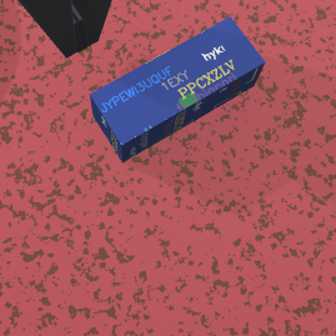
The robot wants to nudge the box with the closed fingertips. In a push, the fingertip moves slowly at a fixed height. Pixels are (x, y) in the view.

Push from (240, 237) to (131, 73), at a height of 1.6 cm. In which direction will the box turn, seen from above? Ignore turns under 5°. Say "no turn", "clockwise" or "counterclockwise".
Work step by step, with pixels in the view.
In the view, it goes mostly up.
The center of mass is at (176, 90). Projected to the push's height, it's at (177, 85).
The push's line passes left of the center of mass.
Pushing up, left of the center of mass, turns it clockwise.
Answer: clockwise
